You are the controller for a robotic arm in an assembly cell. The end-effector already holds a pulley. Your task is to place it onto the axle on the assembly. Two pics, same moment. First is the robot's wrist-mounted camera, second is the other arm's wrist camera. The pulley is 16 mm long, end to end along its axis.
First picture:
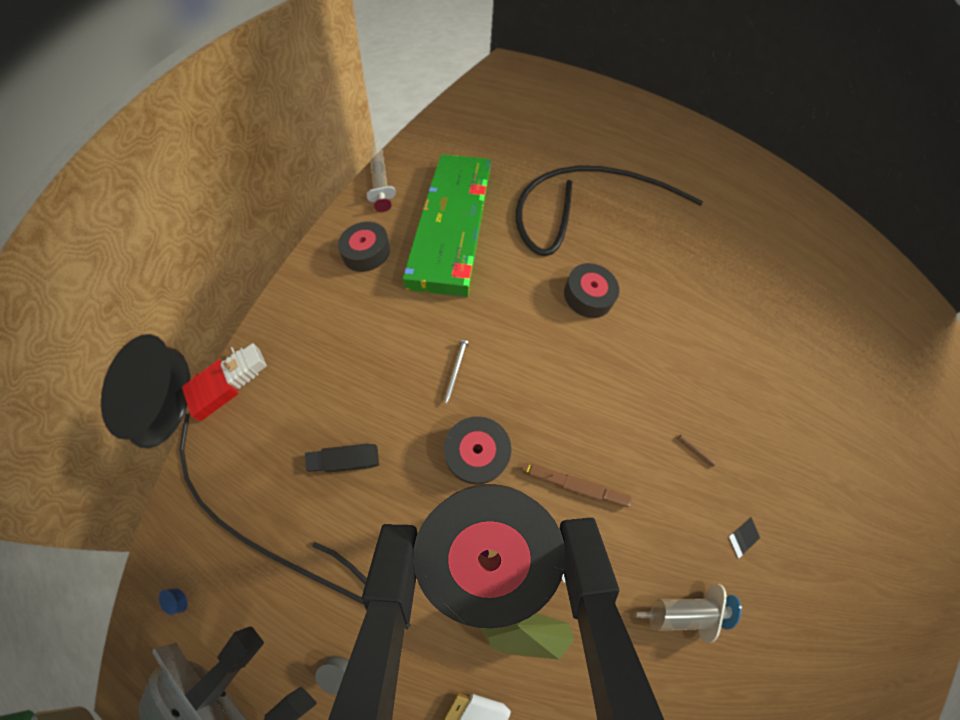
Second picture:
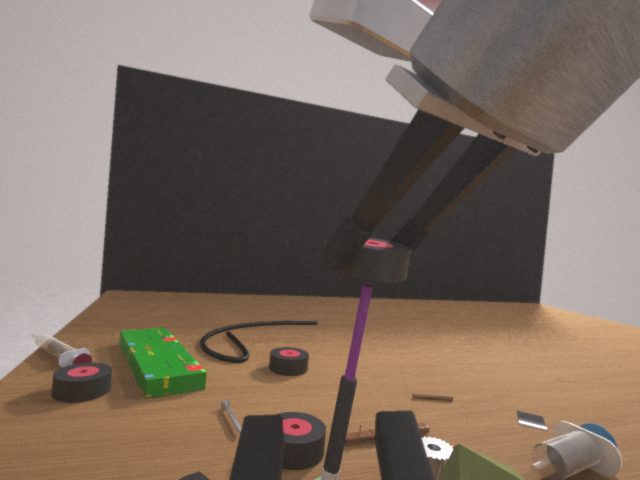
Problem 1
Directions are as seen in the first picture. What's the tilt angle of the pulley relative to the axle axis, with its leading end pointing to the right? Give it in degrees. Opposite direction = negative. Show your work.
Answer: Leading end at (489, 547)
10 mm back along its center line: (489, 555)
If it were straight, that would be at (491, 555)
The difference has a component of 2.3 px to the left
At about 3.71 px/mm, that's 2.3 / 3.71 = 0.6 mm
Its back end leans asin(0.6 / 10) = 3° that way, so its leading end points to the right
Answer: 3
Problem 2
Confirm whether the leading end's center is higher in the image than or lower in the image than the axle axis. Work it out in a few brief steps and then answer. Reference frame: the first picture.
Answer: Leading end at (489, 547), axle at (480, 553)
Gap along the axis ≈ 6.3 mm
Pushed straight on, it lands at (487, 543)
Its miss has a component of 9.4 px toward the top of the picture
Scale that way ≈ 3.03 px/mm
Offset = 9.4 / 3.03 = 3.1 mm
Answer: Higher
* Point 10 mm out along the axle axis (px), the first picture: (481, 560)
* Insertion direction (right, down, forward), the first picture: [-0.05, 0.27, 0.96]
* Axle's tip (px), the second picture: (367, 286)
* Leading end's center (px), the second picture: (368, 272)
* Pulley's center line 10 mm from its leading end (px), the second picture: (371, 254)
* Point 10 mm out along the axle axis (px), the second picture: (371, 267)
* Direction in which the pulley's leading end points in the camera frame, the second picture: [-0.13, 0.98, 0.16]
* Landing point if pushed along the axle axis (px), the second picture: (366, 284)
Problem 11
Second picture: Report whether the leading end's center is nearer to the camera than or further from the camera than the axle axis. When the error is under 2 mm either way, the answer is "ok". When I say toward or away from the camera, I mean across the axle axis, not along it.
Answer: Further
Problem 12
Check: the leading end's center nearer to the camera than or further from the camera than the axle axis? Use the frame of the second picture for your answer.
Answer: Further
